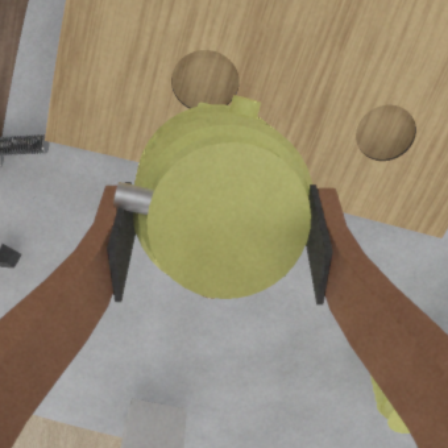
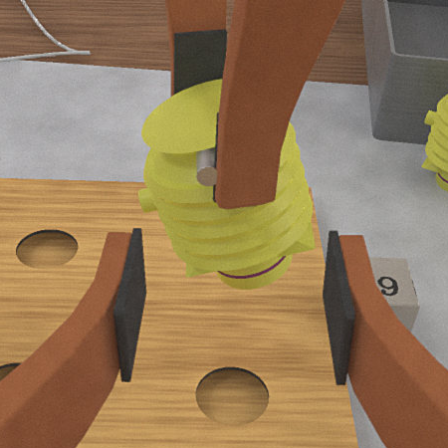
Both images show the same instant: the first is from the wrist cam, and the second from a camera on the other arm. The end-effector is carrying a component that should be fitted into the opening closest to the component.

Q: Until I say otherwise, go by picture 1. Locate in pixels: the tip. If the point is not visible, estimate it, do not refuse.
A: (210, 169)

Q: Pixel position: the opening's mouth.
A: (205, 82)

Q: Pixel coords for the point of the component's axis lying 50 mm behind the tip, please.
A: (225, 210)

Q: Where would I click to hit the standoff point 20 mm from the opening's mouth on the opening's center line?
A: (203, 99)

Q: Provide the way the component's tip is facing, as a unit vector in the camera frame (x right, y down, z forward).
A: [-0.08, -0.32, 0.94]

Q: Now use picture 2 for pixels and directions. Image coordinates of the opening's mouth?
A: (232, 395)

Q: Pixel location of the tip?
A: (254, 263)

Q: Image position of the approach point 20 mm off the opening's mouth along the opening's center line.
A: (235, 363)

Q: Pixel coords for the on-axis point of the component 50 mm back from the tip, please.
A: (215, 144)

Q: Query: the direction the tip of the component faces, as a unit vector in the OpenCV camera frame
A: [0.27, 0.70, 0.65]

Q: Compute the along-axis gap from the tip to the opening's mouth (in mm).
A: 68.9 mm

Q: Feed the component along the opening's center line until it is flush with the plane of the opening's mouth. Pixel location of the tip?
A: (241, 385)

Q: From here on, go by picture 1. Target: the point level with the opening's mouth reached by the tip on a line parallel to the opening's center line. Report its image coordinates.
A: (213, 92)

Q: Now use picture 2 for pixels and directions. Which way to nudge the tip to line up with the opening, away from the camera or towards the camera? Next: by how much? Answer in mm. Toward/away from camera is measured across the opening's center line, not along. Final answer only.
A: Towards, 5.4 mm

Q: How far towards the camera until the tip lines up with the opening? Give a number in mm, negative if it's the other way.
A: 5.4

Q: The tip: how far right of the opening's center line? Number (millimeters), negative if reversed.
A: 3.5

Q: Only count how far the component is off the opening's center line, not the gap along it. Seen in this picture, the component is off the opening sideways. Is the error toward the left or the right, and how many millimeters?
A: Toward the right, 3.5 mm

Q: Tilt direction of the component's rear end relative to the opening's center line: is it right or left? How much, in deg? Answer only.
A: Left, 19°

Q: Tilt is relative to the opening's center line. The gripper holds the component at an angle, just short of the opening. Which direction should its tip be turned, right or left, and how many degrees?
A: Left, 19 degrees

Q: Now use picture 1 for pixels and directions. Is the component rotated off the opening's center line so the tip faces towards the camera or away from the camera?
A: Away

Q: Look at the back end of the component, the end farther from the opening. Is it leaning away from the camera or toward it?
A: Toward it
